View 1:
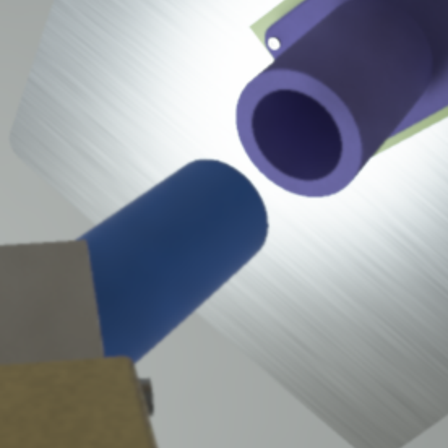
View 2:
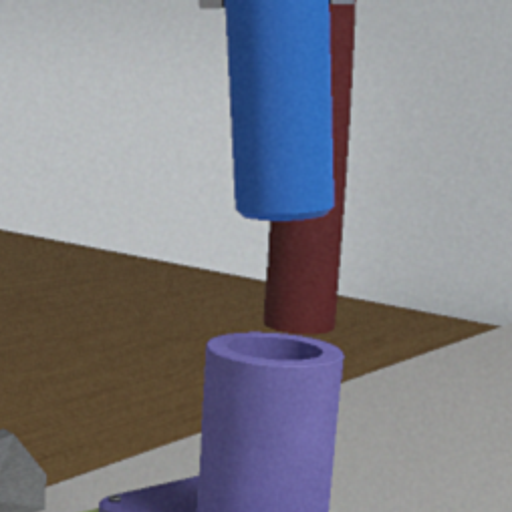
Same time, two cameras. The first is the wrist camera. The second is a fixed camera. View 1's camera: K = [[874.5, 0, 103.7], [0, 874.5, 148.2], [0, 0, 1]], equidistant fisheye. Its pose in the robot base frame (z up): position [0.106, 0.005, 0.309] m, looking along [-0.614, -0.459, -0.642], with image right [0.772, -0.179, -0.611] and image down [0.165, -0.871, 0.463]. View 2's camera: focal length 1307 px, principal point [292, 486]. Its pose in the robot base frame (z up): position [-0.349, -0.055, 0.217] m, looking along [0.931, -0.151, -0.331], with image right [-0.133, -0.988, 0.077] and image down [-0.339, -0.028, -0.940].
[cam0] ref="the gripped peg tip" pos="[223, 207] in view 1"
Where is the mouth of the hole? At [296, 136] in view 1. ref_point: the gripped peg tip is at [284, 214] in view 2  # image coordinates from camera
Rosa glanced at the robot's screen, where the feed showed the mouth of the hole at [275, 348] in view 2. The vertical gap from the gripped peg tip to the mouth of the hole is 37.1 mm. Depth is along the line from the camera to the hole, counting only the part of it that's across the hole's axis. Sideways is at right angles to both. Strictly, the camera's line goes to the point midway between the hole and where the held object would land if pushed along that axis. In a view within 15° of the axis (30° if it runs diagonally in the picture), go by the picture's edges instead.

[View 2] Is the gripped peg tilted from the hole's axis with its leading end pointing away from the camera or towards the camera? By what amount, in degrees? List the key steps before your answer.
If it were straight, the gripped peg would be seen about 82° from end-on
It's seen about 82° from end-on
Its back end leans 82 - 82 = 0°
Answer: 0 degrees

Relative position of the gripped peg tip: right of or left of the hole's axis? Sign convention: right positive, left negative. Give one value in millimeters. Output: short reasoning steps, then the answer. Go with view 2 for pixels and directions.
Leading end at [284, 214], hole at [275, 348]
Gap along the axis ≈ 37.1 mm
Pushed straight in, it lands at [274, 348]
Its miss has a component of 0.5 px left
Scale that way ≈ 3.58 px/mm
Offset = 0.5 / 3.58 = 0.1 mm
Answer: -0.1

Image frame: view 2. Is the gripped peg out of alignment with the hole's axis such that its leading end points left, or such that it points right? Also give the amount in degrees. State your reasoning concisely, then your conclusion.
Leading end at [284, 214]
50 mm back along its center line: [277, 19]
If it were straight, that would be at [299, 19]
The difference has a component of 21.7 px left
At about 3.88 px/mm, that's 21.7 / 3.88 = 5.6 mm
Its back end leans asin(5.6 / 50) = 6° that way, so its leading end points right
Answer: Right, 6 degrees

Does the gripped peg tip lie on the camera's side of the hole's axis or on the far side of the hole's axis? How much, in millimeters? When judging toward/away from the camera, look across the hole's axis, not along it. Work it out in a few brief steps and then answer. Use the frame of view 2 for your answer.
View 2: leading end at [284, 214], hole at [275, 348]
View 1: leading end at [223, 207], hole at [296, 136]
Let g be the gap along the axis, d the offset away from view 2's camera, and s the offset to the right in view 2
s ≈ -0.1 mm
In view 2 it looks 36.1 mm out along the axis: 0.97 g + 0.23 d = 36.1
In view 1 it looks -0.1 mm across the axis (down is positive): 0.82 d + 0.57 s = -0.1
Solving: g = 37.2 mm, d = -0.1 mm
Answer: Camera's side, 0.1 mm

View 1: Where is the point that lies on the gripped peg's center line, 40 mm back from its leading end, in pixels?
[119, 290]

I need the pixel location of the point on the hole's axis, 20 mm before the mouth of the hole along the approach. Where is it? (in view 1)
[259, 172]

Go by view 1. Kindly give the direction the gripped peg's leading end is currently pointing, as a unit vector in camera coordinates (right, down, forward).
[0.62, -0.37, 0.70]

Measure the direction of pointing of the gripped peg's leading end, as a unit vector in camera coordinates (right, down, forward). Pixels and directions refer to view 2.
[0.03, 0.94, 0.33]

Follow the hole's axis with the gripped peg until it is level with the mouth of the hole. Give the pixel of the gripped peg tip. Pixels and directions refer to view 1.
[296, 135]

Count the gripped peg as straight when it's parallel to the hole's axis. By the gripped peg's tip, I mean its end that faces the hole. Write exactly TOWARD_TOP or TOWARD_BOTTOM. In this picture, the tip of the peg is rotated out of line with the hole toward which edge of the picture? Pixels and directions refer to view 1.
TOWARD_BOTTOM

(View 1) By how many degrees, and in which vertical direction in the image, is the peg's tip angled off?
4° down
